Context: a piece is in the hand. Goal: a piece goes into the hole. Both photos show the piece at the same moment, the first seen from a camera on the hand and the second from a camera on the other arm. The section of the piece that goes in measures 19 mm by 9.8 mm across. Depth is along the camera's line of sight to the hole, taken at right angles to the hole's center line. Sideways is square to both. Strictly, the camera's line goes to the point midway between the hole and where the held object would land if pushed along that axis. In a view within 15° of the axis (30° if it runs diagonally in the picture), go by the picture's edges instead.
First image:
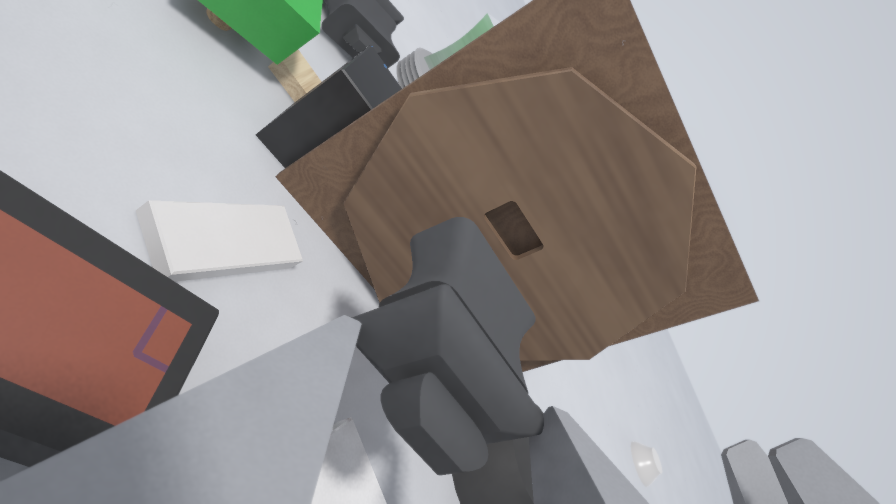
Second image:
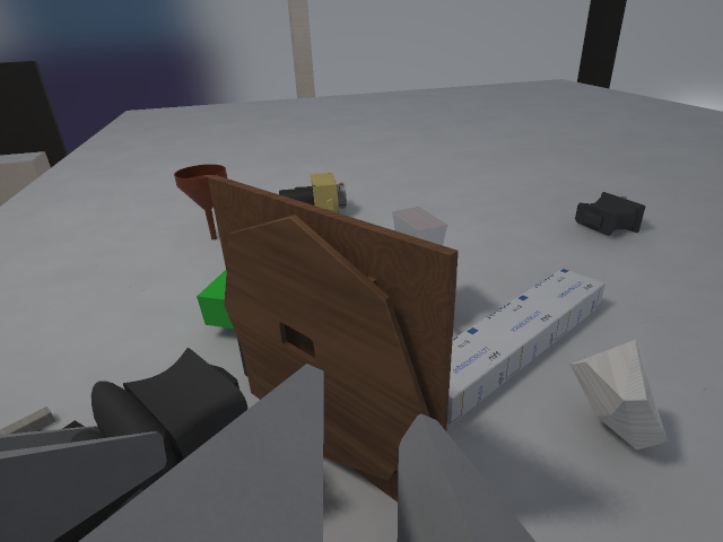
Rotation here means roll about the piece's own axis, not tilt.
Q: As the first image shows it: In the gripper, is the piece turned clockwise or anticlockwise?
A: Clockwise
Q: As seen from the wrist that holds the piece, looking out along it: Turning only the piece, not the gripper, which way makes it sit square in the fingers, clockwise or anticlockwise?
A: Anticlockwise
